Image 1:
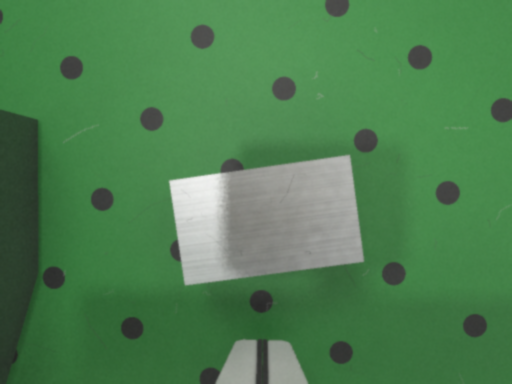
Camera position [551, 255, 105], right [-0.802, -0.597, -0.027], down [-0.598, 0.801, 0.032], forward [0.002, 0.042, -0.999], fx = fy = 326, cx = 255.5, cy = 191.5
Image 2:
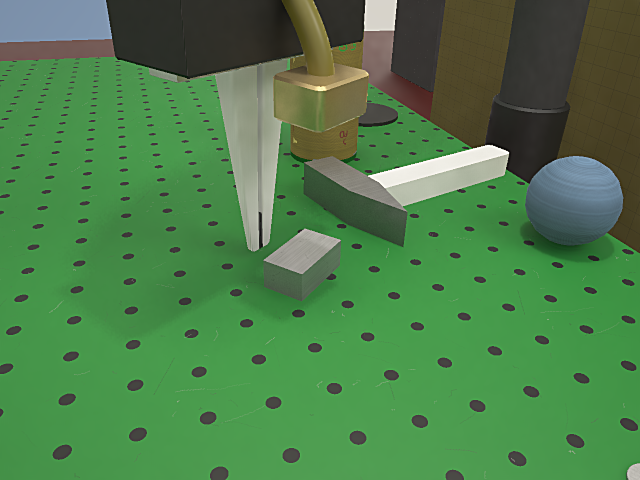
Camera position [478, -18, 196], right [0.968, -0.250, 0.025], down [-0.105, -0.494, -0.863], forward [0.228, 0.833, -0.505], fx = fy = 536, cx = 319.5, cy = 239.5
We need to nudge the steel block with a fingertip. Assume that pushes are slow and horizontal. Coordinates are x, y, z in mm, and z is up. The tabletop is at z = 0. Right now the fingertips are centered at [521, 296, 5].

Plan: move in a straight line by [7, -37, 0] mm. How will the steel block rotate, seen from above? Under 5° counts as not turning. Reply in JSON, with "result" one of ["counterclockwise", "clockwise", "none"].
{"result": "counterclockwise"}

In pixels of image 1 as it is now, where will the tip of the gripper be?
[317, 237]

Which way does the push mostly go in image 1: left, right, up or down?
up
